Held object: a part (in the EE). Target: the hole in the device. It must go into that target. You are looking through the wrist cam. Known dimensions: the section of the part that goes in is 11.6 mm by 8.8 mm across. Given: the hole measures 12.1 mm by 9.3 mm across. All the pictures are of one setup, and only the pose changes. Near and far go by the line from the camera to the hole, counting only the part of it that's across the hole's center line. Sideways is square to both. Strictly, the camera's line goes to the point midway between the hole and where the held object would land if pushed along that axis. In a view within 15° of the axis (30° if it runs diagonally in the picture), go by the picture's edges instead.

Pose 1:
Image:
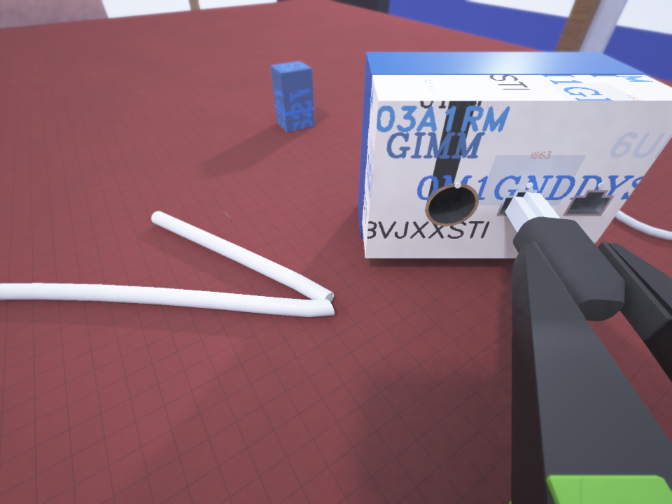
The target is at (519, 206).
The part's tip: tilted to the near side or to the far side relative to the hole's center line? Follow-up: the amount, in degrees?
0°
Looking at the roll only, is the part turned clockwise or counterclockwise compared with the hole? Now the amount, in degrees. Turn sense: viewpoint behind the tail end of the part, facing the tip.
Clockwise, 7°
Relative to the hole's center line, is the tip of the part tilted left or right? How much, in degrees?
0°
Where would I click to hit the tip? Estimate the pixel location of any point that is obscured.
(524, 205)
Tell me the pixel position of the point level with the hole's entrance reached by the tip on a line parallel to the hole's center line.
(524, 205)
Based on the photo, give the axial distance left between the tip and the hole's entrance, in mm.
0 mm

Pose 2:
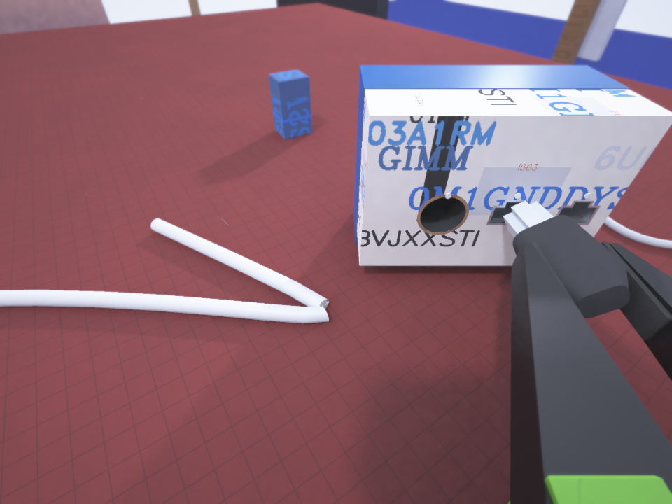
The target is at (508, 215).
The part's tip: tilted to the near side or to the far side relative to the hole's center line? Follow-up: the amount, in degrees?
Far side, 7°
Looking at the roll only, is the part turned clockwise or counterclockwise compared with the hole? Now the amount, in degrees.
Counterclockwise, 31°
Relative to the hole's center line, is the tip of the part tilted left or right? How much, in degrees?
Left, 6°
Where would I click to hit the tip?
(521, 215)
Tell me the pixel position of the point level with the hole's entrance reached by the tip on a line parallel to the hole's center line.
(520, 213)
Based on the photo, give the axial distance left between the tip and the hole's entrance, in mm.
1 mm

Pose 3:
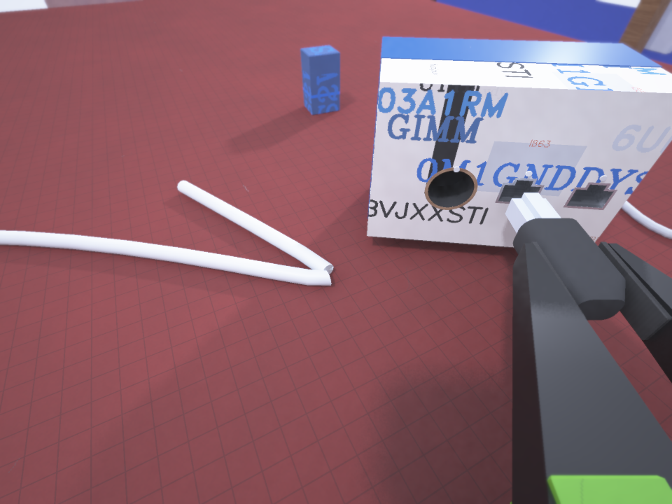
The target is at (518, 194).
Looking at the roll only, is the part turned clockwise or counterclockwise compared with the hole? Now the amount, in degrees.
0°
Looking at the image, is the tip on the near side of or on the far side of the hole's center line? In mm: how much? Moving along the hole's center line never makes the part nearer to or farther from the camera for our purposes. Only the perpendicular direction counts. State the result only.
Far side, 2 mm
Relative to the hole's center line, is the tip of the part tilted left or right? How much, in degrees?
Left, 7°
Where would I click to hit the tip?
(524, 205)
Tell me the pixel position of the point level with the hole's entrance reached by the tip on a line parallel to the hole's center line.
(521, 197)
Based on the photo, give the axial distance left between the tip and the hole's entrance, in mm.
5 mm

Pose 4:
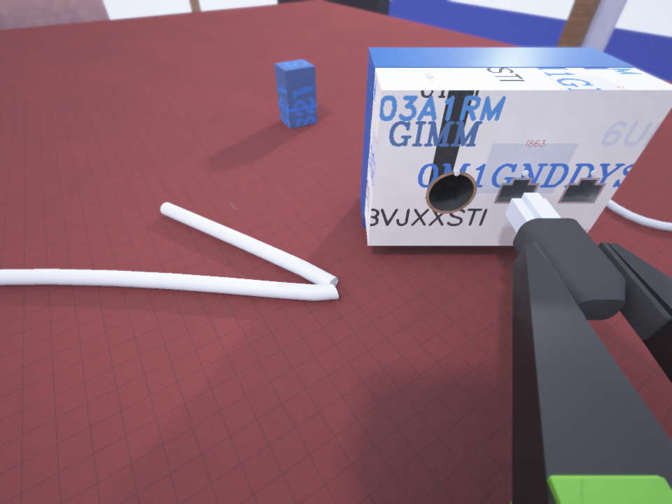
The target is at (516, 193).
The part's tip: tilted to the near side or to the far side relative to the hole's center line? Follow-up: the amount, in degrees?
0°
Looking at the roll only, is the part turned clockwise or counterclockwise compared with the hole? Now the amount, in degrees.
0°
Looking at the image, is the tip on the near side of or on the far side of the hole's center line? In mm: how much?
0 mm
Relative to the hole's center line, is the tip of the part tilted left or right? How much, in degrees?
0°
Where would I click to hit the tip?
(524, 205)
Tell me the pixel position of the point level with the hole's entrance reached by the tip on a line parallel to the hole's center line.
(516, 193)
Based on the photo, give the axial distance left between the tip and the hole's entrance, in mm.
8 mm

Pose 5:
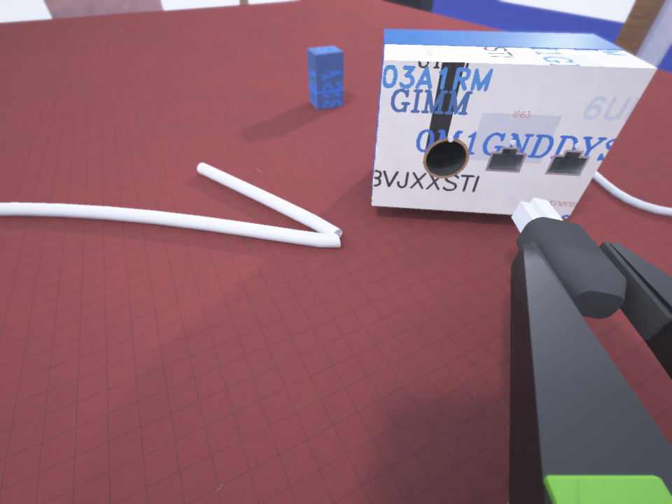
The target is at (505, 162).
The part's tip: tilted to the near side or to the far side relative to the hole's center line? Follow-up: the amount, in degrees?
Far side, 4°
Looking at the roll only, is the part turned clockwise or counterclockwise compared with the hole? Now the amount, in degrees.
Clockwise, 9°
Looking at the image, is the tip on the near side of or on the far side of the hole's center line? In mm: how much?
Far side, 5 mm
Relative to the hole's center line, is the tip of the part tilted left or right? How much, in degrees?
Left, 4°
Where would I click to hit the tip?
(531, 212)
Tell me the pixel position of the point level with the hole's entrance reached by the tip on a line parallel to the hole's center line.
(510, 170)
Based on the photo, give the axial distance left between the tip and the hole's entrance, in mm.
28 mm

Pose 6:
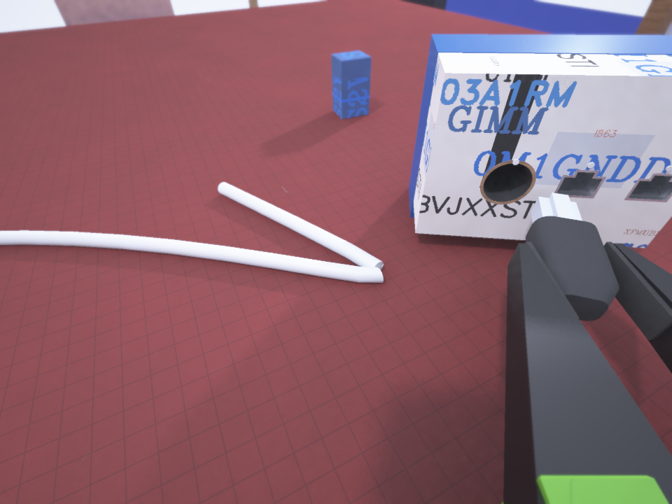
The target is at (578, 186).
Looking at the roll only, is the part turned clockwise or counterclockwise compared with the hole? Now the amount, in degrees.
Clockwise, 1°
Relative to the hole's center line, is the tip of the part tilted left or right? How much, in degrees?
Right, 7°
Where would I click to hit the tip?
(552, 206)
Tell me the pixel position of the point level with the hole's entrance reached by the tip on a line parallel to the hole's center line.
(546, 195)
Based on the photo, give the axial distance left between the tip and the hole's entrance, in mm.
7 mm

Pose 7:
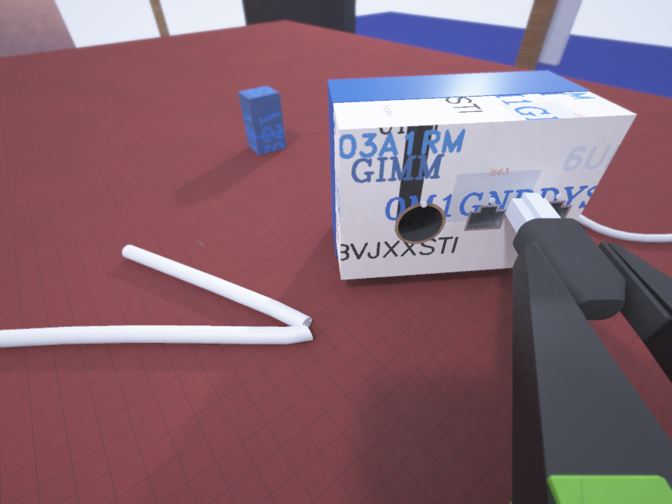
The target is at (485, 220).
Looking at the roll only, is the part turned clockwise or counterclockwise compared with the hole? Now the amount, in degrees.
Clockwise, 1°
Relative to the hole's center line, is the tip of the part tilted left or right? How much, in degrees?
Right, 5°
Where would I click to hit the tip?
(524, 205)
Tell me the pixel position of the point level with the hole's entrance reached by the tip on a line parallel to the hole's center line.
(523, 204)
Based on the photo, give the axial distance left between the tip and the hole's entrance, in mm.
1 mm

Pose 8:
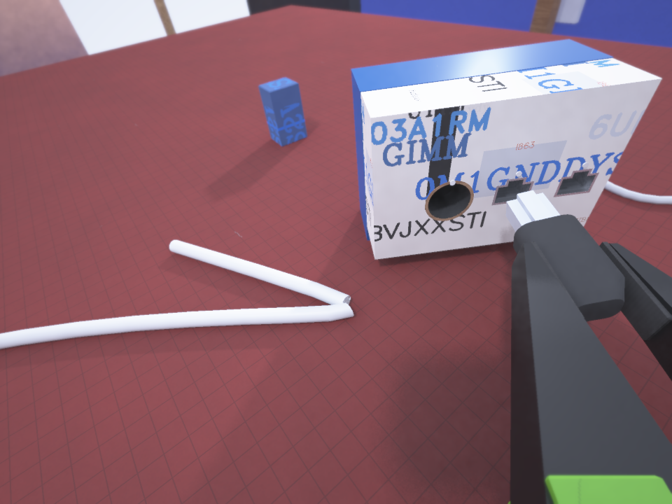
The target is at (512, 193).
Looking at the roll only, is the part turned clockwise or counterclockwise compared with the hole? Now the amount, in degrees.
Counterclockwise, 12°
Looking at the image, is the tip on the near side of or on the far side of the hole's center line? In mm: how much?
Near side, 3 mm
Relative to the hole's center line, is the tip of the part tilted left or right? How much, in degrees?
Right, 3°
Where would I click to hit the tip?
(523, 204)
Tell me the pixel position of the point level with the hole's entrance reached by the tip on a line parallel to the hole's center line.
(510, 187)
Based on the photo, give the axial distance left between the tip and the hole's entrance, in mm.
10 mm
